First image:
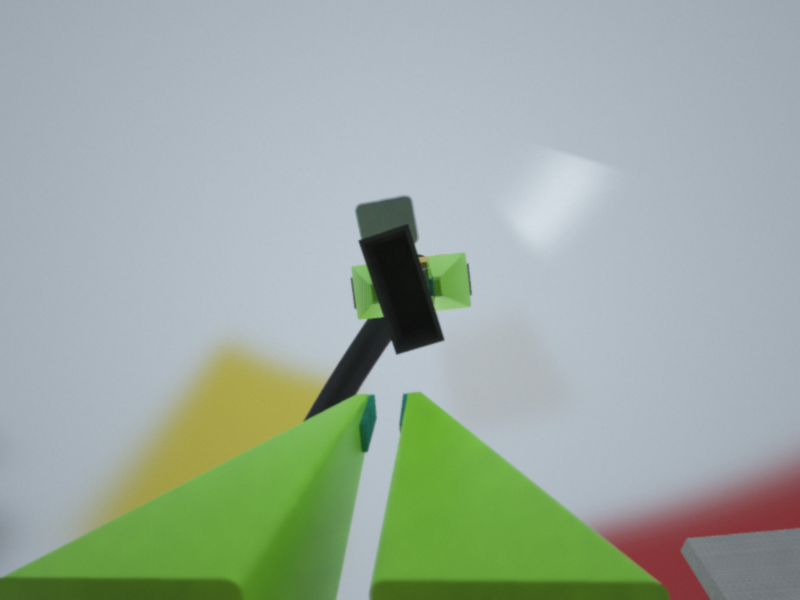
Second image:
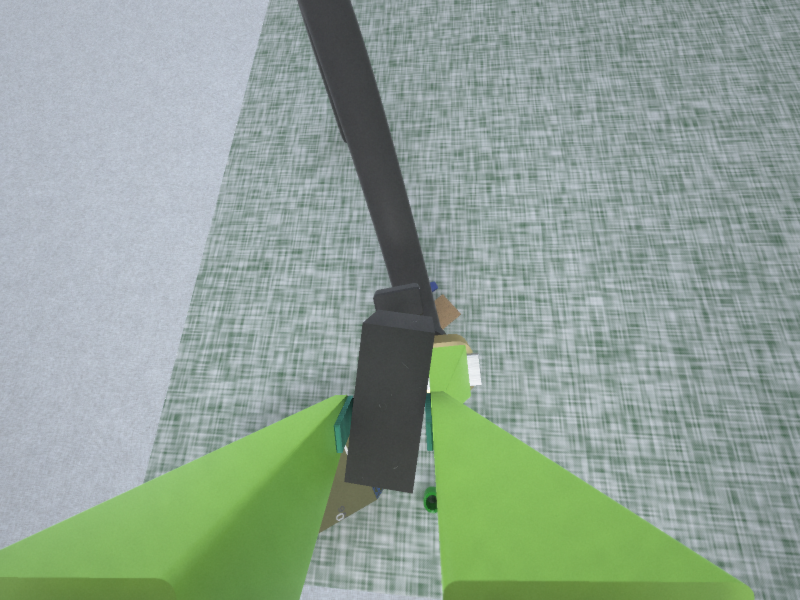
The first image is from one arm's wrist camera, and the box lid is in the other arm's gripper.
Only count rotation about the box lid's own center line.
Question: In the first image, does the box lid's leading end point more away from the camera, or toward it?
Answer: toward

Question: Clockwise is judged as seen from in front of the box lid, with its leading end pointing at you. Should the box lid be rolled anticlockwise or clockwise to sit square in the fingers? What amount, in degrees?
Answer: 11° clockwise

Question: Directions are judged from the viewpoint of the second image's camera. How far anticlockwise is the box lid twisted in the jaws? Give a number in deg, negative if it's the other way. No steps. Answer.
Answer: -11

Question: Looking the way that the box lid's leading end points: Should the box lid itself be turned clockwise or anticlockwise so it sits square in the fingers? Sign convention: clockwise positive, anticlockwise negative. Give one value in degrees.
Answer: -11
